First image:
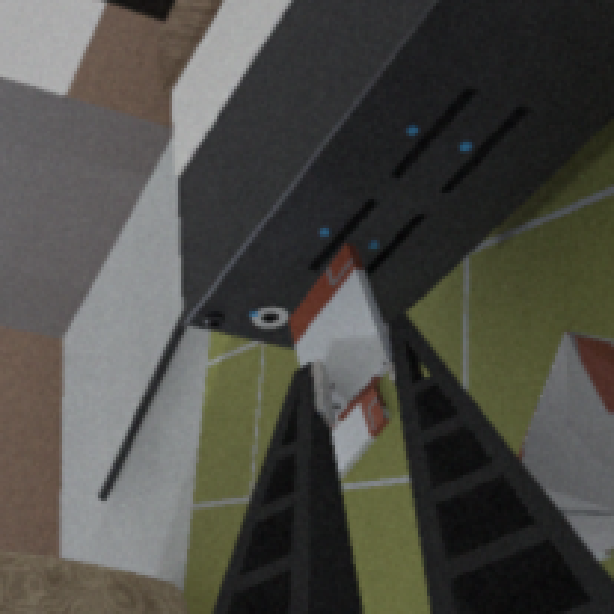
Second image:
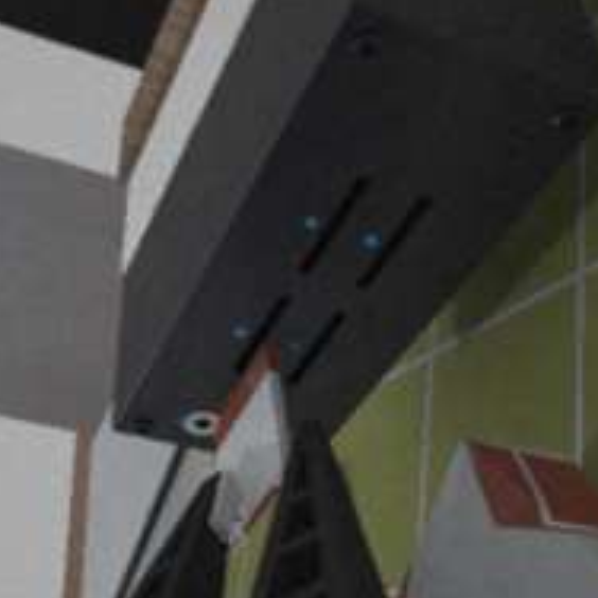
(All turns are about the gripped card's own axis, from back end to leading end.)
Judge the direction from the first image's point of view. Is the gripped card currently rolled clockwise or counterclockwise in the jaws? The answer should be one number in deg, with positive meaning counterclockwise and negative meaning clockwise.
30.3
